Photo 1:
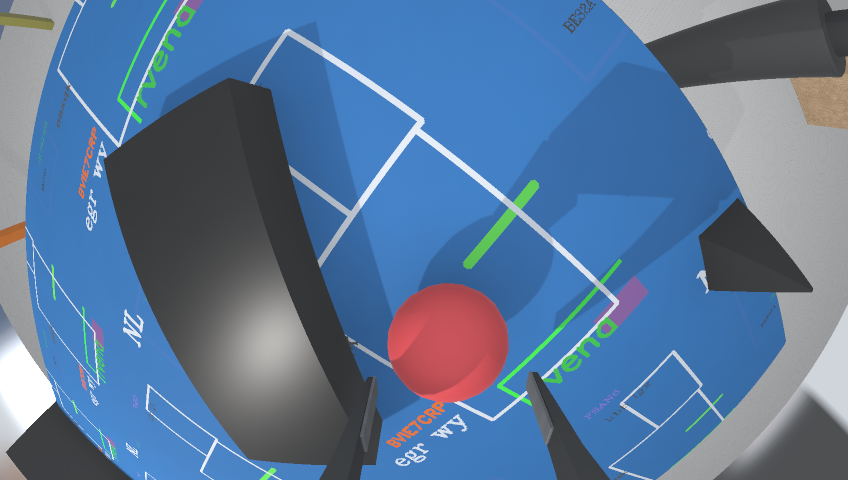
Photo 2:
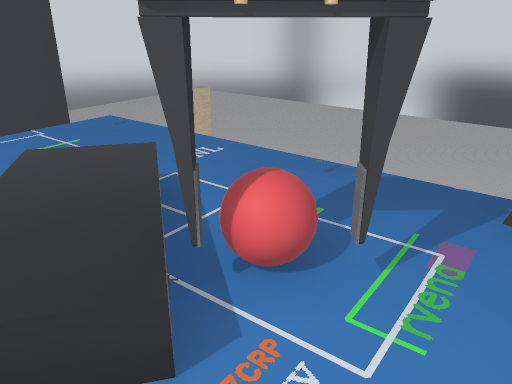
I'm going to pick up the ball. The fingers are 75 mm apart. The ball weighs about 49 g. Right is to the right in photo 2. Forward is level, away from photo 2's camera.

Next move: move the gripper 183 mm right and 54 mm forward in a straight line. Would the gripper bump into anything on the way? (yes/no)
yes
